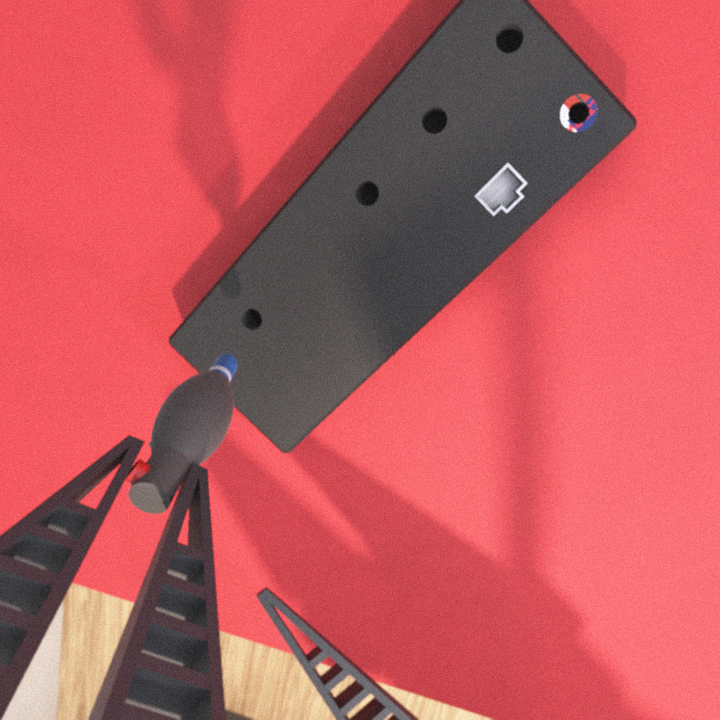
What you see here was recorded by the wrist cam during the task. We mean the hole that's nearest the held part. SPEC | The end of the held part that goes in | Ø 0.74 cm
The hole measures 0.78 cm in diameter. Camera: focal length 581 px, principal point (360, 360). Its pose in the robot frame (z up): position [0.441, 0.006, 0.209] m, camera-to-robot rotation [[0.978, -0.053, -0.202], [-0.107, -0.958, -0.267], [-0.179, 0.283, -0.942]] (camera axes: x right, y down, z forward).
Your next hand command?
Tilt the held part's back end 4° left and 14° toward the top of the picture, pivoting on its tip. Move the held part 1.7 mm right and 10.1 mm toward the top of the picture. Then slide it straight in.

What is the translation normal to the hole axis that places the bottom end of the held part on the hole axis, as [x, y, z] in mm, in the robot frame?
[2.8, 9.8, 0.0]

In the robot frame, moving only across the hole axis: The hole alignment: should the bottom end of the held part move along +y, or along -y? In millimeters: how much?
+y, 9.8 mm

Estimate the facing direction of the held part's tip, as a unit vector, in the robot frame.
[-0.05, 0.25, -0.97]

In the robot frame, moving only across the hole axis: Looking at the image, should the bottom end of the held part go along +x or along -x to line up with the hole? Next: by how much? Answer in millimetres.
+x, 2.8 mm
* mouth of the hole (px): (251, 319)
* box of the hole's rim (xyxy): [241, 308, 262, 329]
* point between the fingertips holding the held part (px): (165, 459)
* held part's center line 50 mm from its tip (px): (171, 460)
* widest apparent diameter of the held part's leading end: 18 px
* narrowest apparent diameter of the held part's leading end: 15 px
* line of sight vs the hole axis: 24°
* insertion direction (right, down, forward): [0.18, -0.28, 0.94]
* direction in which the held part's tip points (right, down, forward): [0.10, -0.51, 0.86]
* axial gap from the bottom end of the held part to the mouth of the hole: 19.1 mm
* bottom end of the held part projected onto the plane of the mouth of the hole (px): (248, 346)
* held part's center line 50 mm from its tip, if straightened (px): (149, 418)
